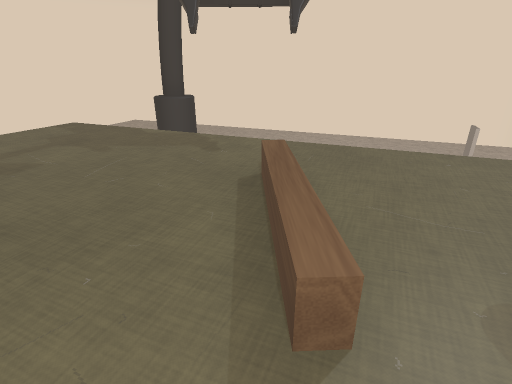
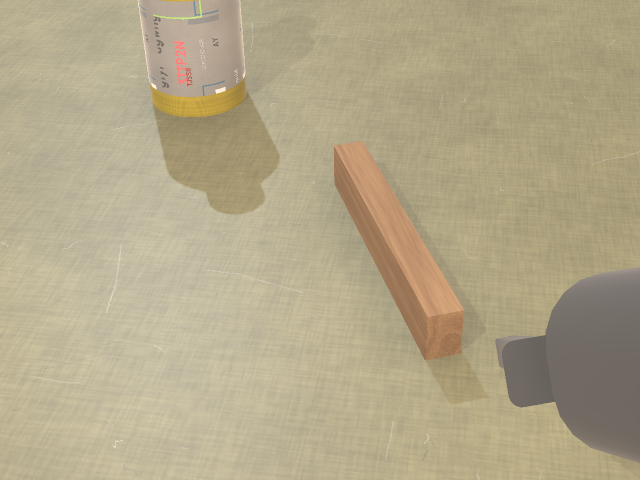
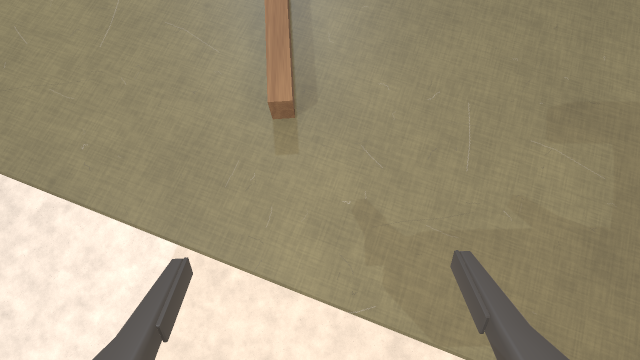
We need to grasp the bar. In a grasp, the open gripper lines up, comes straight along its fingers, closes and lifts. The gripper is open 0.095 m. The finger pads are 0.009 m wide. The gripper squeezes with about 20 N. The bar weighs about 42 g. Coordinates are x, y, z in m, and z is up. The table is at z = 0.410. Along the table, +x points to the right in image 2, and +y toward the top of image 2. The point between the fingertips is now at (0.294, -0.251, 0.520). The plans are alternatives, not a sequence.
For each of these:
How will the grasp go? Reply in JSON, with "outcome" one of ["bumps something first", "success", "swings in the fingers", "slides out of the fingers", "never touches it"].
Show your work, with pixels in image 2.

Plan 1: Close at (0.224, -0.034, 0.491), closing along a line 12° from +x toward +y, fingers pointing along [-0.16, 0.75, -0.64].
Open fingertips: (293, 99) and (475, 77)
Their height above the table: 0.081 m
Way in: clear.
Between the pads: nothing. They close 0.067 m to the side of it.
Answer: {"outcome": "never touches it"}

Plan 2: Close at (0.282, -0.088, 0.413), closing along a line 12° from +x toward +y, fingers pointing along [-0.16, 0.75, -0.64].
Open fingertips: (415, 287) and (592, 260)
Their height above the table: 0.003 m
Way in: a finger hits the bar at (437, 293).
Answer: {"outcome": "bumps something first"}

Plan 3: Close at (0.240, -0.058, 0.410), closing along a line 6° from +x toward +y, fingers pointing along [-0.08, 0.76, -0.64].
Open fingertips: (327, 252) and (502, 237)
Their height above the table: 0.000 m
Way in: a finger hits the table at (506, 243).
Answer: {"outcome": "bumps something first"}
